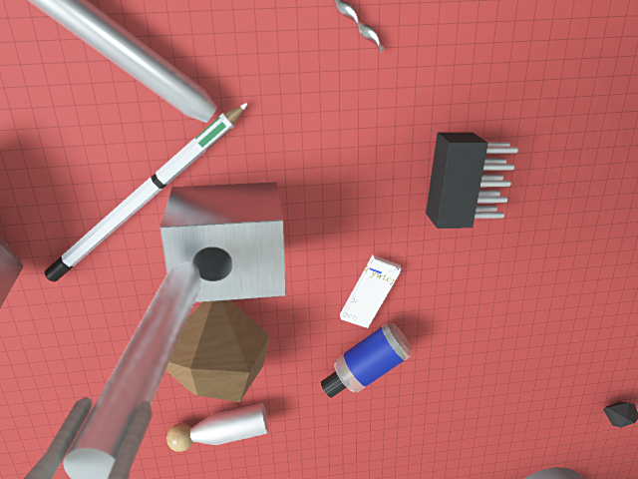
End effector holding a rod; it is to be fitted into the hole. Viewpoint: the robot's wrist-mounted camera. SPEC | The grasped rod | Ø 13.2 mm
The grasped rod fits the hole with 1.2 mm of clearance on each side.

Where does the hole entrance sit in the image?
[212, 264]
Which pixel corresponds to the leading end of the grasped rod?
[188, 271]
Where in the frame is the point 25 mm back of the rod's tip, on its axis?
[170, 308]
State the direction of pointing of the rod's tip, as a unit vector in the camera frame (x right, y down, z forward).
[0.03, -0.45, 0.89]
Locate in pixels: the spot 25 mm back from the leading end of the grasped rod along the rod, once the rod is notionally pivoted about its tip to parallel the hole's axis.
[182, 307]
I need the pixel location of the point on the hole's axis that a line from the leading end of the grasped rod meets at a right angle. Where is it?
[211, 274]
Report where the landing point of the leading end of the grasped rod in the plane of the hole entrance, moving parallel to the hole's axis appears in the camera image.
[190, 261]
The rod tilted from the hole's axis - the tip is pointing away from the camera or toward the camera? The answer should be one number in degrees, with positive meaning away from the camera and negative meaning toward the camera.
-2
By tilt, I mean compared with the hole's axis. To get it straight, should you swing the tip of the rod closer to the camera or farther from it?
farther
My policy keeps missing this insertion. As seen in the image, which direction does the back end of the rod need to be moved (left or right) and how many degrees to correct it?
Right, 9 degrees
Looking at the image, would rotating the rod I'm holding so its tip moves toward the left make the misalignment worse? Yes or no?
No
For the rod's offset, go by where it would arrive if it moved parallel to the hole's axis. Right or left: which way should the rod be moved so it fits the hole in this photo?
right
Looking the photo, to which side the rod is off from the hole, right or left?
Left
